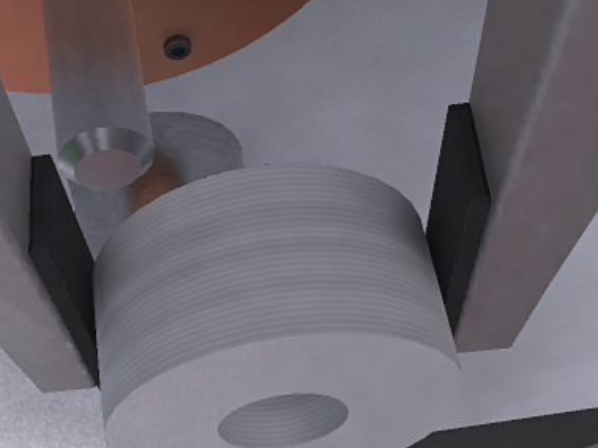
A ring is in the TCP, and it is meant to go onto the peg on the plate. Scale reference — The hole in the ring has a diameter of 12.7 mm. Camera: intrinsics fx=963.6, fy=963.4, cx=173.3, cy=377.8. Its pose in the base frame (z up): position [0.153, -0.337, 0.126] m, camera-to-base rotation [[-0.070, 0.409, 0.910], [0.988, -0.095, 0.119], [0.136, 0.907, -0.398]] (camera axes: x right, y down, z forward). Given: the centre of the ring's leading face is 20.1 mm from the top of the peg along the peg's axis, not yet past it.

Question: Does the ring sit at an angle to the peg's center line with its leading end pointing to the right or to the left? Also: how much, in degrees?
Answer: 2 degrees right

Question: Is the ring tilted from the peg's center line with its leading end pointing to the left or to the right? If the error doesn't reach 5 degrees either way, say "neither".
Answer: neither

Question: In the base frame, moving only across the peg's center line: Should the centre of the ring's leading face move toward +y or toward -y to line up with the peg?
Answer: -y

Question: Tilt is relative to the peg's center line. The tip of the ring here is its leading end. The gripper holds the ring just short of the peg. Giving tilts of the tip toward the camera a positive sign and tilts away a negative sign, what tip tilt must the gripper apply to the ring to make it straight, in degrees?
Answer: +3°

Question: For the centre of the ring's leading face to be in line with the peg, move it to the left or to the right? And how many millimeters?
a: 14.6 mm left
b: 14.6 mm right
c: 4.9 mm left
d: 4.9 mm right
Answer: a

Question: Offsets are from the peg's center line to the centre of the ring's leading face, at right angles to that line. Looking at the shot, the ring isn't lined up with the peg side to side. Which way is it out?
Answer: Right

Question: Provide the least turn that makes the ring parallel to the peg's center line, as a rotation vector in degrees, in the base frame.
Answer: [-2, 3, 0]

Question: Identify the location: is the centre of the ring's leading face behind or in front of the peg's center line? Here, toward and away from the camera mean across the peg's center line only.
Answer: in front

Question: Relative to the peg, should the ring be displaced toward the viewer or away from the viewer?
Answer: Away from the viewer

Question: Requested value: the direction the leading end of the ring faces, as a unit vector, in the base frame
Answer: [0.05, 0.04, -1.00]

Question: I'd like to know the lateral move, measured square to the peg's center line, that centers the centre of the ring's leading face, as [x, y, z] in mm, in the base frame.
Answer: [8.7, -13.4, 0.0]
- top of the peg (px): (107, 170)
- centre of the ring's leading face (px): (256, 269)
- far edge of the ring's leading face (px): (259, 346)
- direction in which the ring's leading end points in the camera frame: [-0.10, -0.89, 0.45]
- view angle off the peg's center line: 54 degrees
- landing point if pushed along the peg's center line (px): (226, 115)
